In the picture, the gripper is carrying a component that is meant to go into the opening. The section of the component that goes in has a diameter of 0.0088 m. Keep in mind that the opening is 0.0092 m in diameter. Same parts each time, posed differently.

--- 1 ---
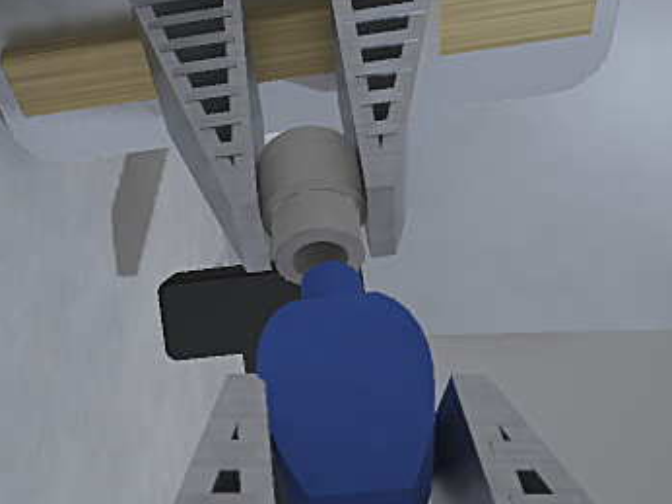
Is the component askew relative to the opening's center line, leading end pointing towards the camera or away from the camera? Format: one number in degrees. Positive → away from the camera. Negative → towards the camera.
0
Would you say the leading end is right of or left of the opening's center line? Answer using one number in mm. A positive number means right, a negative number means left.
1.1
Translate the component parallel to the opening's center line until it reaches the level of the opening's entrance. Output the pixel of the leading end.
[323, 235]
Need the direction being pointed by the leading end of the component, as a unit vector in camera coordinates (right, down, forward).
[-0.01, -0.70, 0.72]

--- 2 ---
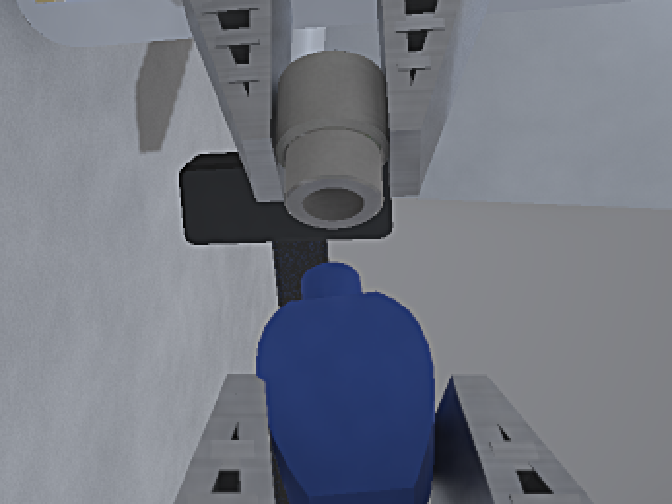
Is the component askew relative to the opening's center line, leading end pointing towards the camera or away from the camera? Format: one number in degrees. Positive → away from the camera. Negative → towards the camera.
11
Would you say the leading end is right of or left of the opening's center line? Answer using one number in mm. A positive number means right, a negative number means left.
-0.7
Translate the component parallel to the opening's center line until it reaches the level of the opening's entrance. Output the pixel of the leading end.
[329, 222]
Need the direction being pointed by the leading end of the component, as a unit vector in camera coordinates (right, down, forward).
[-0.01, -0.70, 0.72]

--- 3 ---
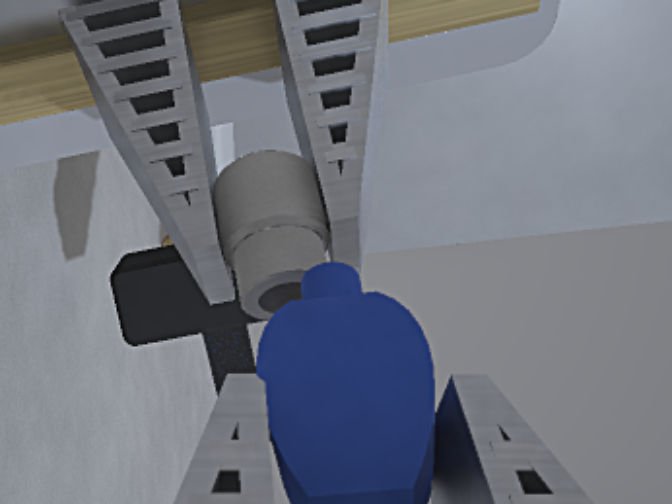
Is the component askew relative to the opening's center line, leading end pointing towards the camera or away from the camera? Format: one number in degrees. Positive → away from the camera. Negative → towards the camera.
7
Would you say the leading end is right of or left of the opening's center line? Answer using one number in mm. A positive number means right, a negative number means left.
6.9
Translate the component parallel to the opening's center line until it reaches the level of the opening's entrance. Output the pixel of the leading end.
[327, 269]
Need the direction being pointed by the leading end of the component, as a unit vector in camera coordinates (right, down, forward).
[-0.01, -0.70, 0.72]
